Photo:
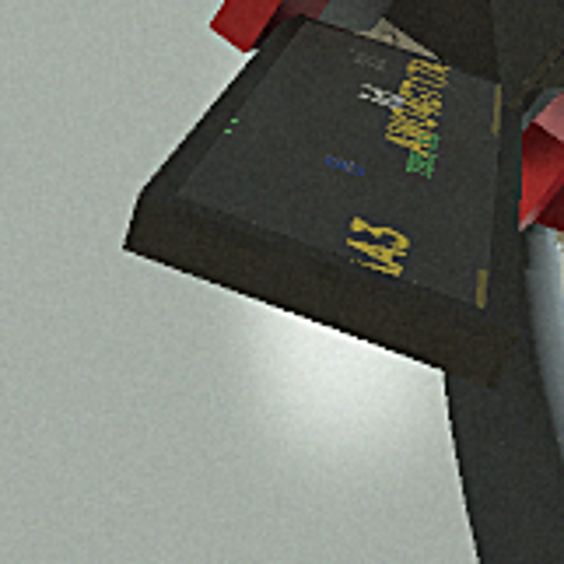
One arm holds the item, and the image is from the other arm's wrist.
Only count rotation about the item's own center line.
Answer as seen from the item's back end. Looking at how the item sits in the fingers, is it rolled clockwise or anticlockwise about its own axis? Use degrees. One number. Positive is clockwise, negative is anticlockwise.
16
